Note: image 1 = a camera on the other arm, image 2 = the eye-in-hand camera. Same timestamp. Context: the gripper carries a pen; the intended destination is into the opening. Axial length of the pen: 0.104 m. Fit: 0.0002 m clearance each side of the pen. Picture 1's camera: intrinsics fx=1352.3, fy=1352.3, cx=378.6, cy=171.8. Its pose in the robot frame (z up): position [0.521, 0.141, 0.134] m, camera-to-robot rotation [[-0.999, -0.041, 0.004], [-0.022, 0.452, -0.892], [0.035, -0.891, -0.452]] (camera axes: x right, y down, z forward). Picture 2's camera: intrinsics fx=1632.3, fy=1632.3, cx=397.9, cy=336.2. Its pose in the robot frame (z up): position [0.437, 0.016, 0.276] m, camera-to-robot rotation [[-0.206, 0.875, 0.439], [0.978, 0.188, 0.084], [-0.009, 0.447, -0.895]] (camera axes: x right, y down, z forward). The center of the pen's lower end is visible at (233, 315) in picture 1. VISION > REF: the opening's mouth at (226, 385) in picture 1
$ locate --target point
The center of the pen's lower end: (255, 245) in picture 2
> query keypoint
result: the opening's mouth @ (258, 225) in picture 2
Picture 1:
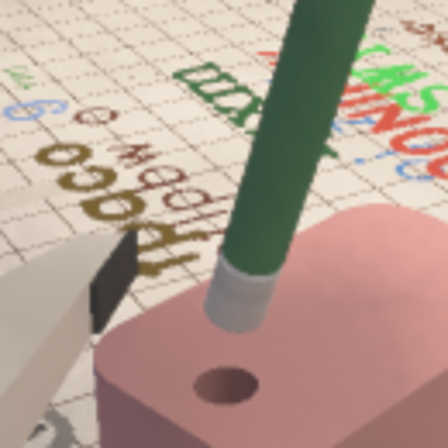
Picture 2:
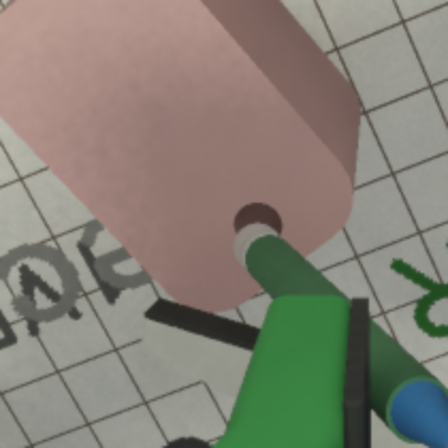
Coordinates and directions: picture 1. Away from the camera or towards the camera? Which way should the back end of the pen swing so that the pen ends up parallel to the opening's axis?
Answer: away
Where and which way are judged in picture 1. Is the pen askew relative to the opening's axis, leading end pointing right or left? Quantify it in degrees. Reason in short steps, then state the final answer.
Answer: Leading end at (233, 315)
30 mm back along its center line: (297, 116)
If it were straight, that would be at (228, 69)
The difference has a component of 66.1 px right
At about 9.94 px/mm, that's 66.1 / 9.94 = 6.6 mm
Its back end leans asin(6.6 / 30) = 13° that way, so its leading end points left
Answer: 13 degrees left
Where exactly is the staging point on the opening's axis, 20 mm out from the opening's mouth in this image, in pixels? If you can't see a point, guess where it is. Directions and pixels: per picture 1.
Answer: (223, 236)
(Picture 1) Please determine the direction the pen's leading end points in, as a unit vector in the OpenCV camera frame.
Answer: [-0.28, 0.72, 0.63]
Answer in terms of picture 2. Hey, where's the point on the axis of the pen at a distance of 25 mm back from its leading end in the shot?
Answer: (290, 280)
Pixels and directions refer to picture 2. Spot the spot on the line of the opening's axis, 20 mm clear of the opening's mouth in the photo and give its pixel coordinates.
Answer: (246, 278)
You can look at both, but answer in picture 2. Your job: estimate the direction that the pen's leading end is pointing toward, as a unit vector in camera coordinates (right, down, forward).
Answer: [-0.27, -0.24, 0.93]
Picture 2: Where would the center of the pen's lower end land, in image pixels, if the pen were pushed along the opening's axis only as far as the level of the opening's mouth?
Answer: (261, 219)
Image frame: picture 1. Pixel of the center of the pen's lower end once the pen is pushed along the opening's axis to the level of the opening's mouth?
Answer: (234, 387)
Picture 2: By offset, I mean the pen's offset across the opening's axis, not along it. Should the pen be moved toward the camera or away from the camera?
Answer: away from the camera
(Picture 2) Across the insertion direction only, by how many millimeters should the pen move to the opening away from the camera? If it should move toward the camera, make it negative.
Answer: +1.0 mm
